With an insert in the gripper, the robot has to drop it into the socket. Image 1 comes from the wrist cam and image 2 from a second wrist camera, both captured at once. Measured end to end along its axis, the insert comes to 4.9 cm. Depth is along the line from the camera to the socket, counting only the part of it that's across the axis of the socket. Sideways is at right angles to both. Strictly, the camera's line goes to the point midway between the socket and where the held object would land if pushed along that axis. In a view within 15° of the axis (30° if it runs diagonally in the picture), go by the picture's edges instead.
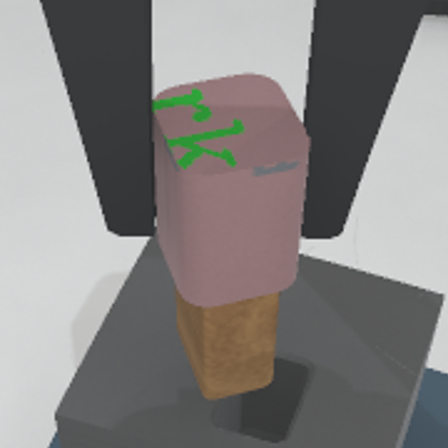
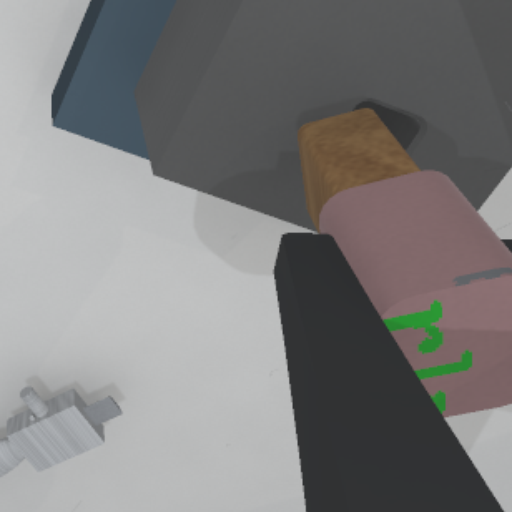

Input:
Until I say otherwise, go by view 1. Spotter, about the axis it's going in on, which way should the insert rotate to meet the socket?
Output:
Clockwise
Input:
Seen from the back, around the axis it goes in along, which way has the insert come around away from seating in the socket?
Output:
Counterclockwise
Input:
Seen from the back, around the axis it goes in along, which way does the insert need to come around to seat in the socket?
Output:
Clockwise
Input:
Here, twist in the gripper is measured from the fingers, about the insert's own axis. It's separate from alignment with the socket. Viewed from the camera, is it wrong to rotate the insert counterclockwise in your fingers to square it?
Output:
Yes
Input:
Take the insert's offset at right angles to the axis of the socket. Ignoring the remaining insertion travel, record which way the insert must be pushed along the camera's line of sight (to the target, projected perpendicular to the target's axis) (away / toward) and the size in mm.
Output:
Toward, 2.1 mm
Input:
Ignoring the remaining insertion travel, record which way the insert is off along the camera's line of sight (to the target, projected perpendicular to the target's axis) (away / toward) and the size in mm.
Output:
Away, 2.1 mm
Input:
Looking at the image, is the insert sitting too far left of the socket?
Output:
Yes
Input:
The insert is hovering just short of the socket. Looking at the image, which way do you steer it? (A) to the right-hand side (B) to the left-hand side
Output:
A
